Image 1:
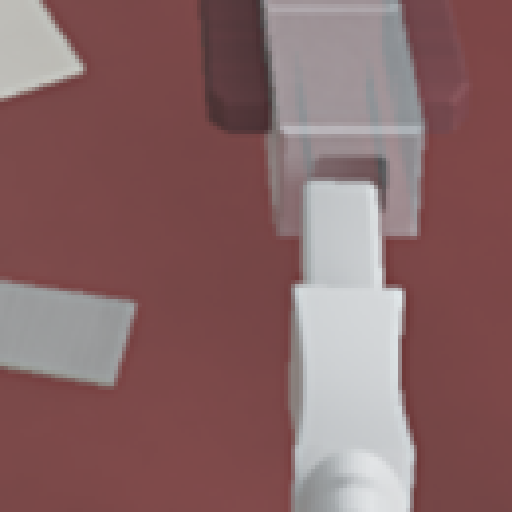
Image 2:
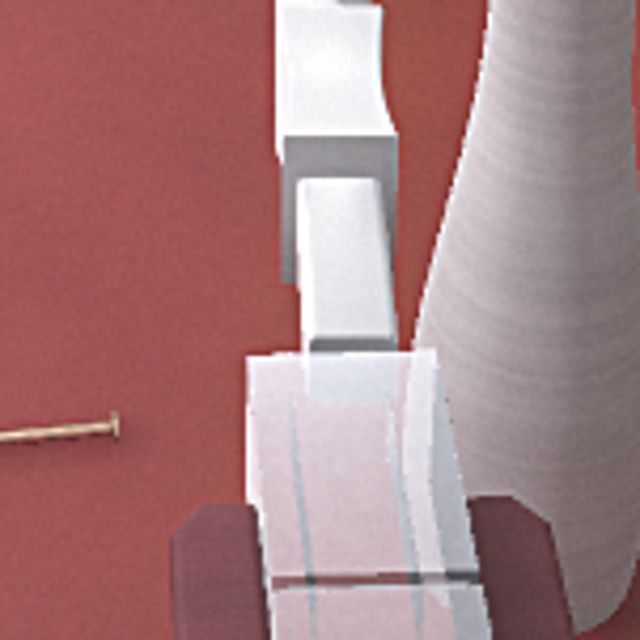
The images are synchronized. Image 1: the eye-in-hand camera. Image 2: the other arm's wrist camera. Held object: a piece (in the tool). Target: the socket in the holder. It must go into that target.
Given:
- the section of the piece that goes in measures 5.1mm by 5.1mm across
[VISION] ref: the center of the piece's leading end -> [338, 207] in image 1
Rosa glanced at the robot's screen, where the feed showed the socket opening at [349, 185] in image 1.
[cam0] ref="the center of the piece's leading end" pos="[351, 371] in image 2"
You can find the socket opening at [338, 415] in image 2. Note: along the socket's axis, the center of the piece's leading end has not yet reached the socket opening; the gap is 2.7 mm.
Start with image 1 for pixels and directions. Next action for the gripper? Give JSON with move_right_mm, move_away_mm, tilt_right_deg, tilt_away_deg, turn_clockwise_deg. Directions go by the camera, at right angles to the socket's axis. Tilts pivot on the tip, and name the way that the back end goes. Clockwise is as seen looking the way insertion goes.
{"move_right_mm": 1.0, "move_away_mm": 0.4, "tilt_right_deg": 4, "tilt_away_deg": -3, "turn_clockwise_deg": 0}
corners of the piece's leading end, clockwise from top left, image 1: [303, 179], [376, 182], [373, 235], [301, 232]
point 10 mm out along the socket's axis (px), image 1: [364, 282]
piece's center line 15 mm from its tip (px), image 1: [345, 372]
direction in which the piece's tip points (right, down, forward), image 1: [0.10, -0.53, 0.84]
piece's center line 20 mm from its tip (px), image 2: [333, 136]
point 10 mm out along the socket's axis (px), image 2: [318, 276]
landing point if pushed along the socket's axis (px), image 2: [357, 410]
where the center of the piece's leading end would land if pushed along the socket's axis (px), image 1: [334, 182]
